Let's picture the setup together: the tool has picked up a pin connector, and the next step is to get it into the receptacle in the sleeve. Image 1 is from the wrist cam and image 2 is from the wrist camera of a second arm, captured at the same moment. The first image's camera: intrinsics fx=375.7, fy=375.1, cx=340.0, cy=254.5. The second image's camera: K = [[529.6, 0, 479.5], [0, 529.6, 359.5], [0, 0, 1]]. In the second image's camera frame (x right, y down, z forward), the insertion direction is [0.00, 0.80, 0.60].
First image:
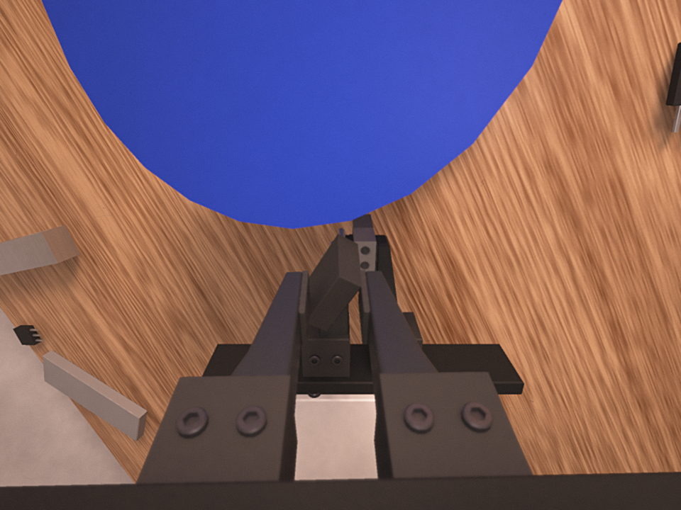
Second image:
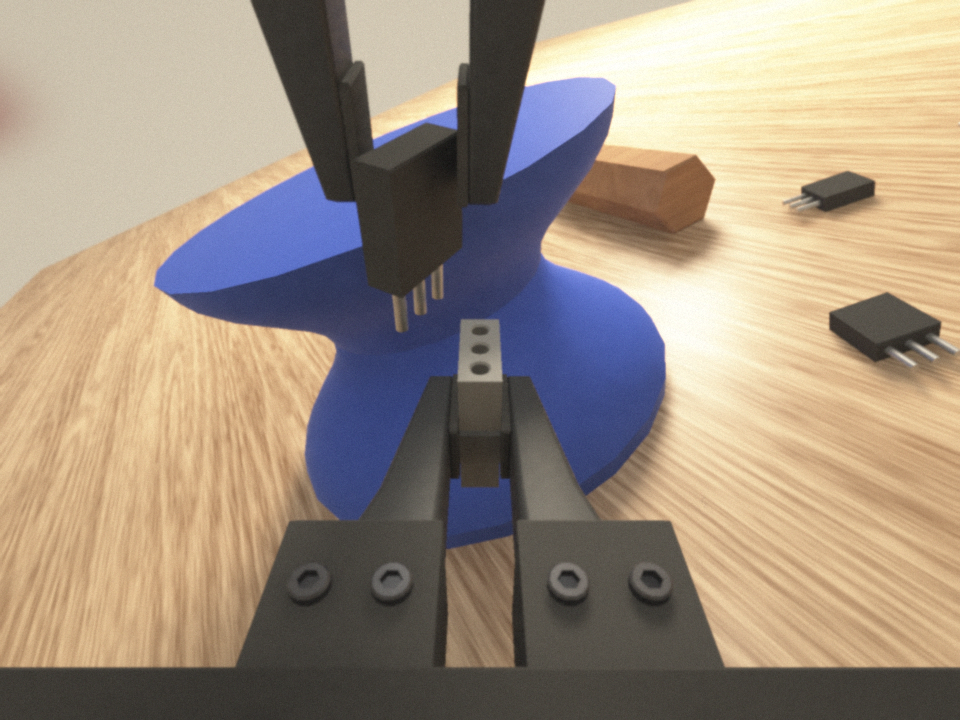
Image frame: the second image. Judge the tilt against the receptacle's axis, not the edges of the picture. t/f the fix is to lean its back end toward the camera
false
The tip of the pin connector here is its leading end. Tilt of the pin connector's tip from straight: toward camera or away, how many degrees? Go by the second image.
Away, 6°
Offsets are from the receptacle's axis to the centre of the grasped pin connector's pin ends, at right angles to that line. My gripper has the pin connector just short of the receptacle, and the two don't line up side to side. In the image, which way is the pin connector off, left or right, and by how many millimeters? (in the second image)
Left, 9.2 mm
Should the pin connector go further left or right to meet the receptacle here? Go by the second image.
right
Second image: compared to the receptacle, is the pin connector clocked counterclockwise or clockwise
clockwise
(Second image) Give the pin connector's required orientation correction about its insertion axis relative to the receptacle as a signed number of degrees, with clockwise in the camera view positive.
-30°
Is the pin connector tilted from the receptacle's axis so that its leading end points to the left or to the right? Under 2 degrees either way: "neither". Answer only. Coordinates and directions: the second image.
neither
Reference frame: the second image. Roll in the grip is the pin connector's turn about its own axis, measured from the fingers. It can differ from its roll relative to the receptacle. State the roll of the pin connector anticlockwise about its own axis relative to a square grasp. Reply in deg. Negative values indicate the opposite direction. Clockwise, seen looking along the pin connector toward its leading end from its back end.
-30
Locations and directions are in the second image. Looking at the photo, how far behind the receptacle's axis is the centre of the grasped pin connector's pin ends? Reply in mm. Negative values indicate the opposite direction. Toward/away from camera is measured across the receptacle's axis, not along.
8.8
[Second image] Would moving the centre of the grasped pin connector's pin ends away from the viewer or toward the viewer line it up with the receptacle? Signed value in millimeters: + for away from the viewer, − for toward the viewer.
-8.8
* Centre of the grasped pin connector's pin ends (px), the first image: (332, 244)
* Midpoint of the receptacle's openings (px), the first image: (364, 266)
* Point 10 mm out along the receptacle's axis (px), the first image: (366, 282)
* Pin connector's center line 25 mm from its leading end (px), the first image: (332, 299)
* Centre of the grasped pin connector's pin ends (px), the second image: (420, 311)
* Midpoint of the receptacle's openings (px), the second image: (479, 347)
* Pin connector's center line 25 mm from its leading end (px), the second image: (410, 161)
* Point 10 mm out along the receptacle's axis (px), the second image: (479, 290)
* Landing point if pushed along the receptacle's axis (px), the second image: (421, 319)
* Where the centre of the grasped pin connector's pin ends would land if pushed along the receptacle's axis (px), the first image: (332, 241)
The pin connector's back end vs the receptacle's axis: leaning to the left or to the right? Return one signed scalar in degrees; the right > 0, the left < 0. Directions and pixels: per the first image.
1
